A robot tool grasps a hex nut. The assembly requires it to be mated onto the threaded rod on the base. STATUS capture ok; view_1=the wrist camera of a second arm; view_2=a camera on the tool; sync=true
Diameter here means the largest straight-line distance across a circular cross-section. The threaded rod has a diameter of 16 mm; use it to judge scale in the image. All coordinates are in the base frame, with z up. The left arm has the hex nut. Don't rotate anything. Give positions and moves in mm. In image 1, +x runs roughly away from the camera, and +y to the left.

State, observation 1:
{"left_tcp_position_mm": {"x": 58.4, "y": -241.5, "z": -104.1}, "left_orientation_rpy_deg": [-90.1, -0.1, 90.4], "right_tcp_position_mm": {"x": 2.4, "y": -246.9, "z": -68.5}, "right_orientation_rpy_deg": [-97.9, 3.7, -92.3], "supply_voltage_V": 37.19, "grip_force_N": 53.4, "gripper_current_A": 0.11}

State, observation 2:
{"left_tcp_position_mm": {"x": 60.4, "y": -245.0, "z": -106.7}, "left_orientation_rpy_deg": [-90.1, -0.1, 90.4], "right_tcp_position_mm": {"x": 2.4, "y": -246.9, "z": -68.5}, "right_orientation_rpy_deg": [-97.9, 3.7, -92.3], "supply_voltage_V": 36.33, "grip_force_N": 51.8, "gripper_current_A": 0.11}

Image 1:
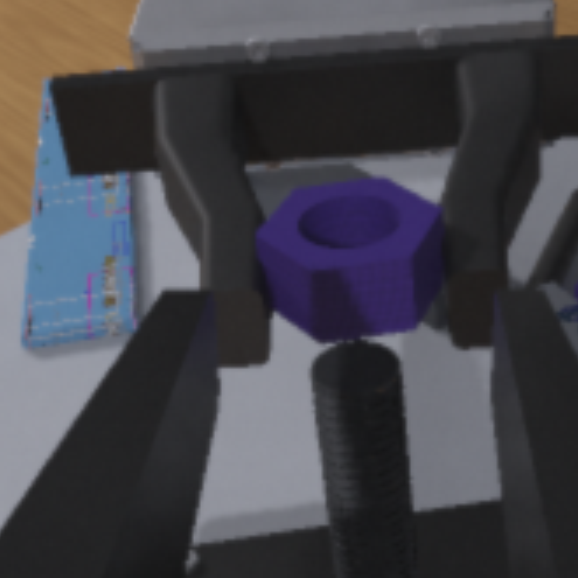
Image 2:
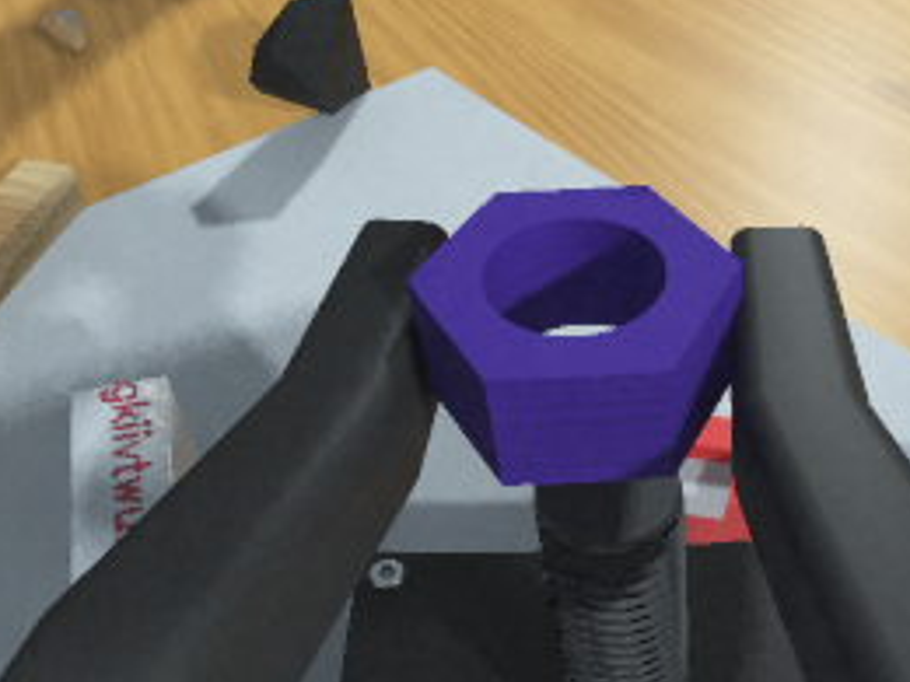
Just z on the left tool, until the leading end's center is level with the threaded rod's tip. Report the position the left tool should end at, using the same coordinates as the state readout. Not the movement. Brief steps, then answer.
Now at {"x": 60.4, "y": -245.0, "z": -106.7}
Move by {"x": 0.0, "y": 0.0, "z": -15.2}
x: 60.4 + 0.0 = 60.4
y: -245.0 + 0.0 = -245.0
z: -106.7 - 15.2 = -121.9
=> {"x": 60.4, "y": -245.0, "z": -121.9}

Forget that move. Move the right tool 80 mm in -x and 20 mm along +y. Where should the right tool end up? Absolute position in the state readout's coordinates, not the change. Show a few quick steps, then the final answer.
Now at {"x": 2.4, "y": -246.9, "z": -68.5}
Move by {"x": -80.0, "y": 20.0, "z": 0.0}
x: 2.4 - 80.0 = -77.6
y: -246.9 + 20.0 = -226.9
z: -68.5 + 0.0 = -68.5
=> {"x": -77.6, "y": -226.9, "z": -68.5}

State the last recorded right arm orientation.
[-97.9, 3.7, -92.3]
